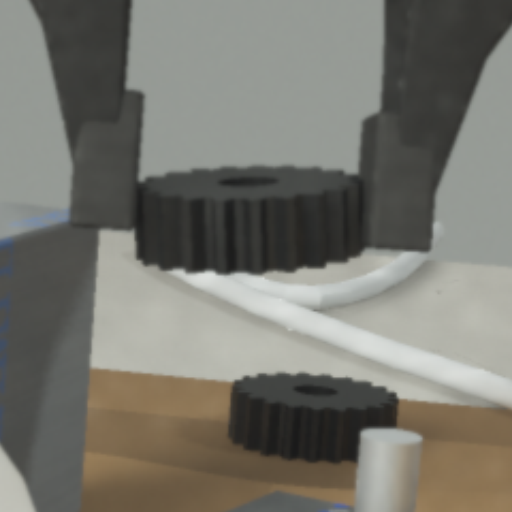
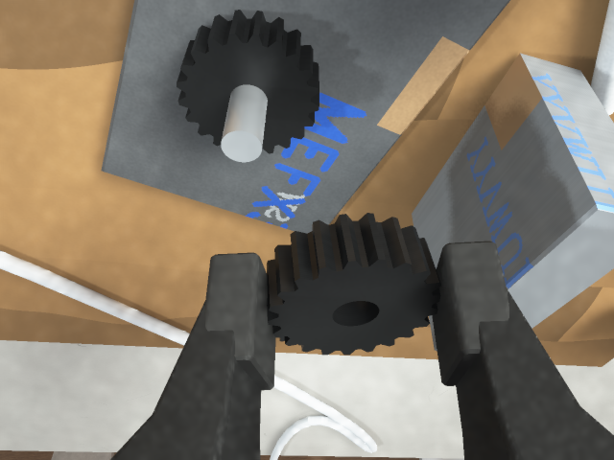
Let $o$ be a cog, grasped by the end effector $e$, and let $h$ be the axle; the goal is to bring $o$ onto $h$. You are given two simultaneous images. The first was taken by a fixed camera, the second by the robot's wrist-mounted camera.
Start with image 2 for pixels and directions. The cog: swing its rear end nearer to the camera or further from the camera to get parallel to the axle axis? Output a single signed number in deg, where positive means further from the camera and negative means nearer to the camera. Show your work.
Leading end at (347, 269)
10 mm back along its center line: (356, 316)
If it were straight, that would be at (349, 318)
The difference has a component of 1.2 px nearer to the camera
At about 3.0 px/mm, that's 1.2 / 3.0 = 0.4 mm
Its rear end leans asin(0.4 / 10) = 2° that way, so its leading end points further from the camera
Final answer: 2
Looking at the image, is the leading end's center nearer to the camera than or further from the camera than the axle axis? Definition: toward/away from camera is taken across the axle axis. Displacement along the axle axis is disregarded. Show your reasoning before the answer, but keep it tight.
Image 2: leading end at (347, 269), axle at (241, 147)
Image 1: leading end at (250, 253), axle at (391, 435)
Let g be the gap along the axis, d the offset away from image 2's camera, and s the offset to the right in image 2
s ≈ 20.8 mm
In image 2 it looks 18.4 mm out along the axis: 0.66 g + 0.74 d - 0.13 s = 18.4
In image 1 it looks 22.0 mm out along the axis: 0.97 g + 0.23 d + 0.01 s = 22.0
Solving: g = 19.9 mm, d = 10.8 mm
Final answer: Further
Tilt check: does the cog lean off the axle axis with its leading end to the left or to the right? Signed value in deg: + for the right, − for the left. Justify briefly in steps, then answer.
Leading end at (347, 269)
10 mm back along its center line: (356, 316)
If it were straight, that would be at (349, 318)
The difference has a component of 6.3 px to the right
At about 5.9 px/mm, that's 6.3 / 5.9 = 1.1 mm
Its rear end leans asin(1.1 / 10) = 6° that way, so its leading end points to the left
Final answer: -6
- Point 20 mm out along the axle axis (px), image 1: (405, 281)
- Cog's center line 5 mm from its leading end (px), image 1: (249, 215)
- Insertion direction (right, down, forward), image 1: [-0.09, 0.98, 0.16]
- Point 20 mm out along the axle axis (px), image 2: (228, 227)
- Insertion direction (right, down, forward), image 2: [0.02, -0.77, 0.64]
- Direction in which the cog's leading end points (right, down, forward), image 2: [-0.09, -0.75, 0.66]
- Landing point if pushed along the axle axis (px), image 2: (343, 190)
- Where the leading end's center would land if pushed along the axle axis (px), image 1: (238, 402)
